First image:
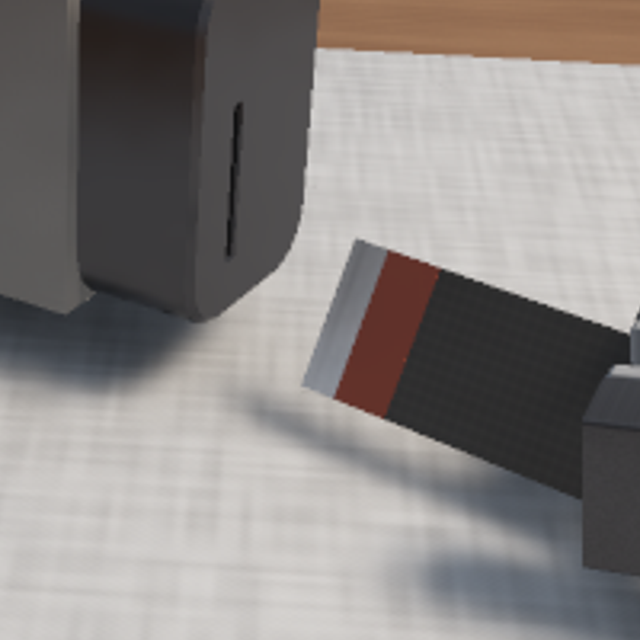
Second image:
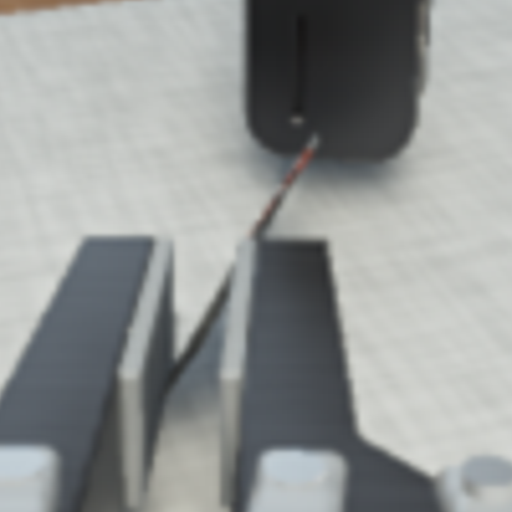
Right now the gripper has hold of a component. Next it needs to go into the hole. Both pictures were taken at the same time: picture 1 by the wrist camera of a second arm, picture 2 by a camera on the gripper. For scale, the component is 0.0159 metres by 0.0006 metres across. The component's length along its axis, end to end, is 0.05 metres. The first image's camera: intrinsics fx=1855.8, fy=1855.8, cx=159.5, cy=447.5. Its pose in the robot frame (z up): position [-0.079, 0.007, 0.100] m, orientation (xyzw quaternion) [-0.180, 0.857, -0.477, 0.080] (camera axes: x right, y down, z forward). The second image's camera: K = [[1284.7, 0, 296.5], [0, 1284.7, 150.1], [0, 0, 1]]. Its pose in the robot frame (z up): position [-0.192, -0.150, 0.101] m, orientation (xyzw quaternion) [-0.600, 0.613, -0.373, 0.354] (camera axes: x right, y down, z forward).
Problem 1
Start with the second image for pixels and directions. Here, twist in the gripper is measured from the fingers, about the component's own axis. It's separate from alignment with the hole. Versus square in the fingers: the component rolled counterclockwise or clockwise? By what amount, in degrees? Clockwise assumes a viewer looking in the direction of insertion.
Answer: clockwise, 30°

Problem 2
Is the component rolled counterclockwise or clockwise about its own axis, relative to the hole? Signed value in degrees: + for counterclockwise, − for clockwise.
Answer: -30

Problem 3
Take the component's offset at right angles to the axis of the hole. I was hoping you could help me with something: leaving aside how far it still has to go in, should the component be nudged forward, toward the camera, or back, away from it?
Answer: forward

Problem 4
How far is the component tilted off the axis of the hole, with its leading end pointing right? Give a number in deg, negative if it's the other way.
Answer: 8

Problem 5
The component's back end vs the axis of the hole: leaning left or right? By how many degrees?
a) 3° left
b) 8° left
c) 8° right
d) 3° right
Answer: b
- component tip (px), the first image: (329, 312)
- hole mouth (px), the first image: (234, 183)
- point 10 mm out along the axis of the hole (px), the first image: (323, 207)
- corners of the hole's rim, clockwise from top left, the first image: (235, 107), (242, 103), (233, 255), (227, 259)
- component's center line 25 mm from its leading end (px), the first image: (547, 395)
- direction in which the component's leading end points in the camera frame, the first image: [-0.78, -0.35, 0.53]
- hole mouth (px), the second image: (298, 70)
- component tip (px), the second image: (289, 177)
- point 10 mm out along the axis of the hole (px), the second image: (290, 100)
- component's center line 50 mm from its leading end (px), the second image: (167, 390)
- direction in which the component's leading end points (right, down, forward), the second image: [0.26, -0.44, 0.86]
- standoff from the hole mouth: 12 mm
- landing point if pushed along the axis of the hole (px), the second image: (298, 139)
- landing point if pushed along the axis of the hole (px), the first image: (229, 282)
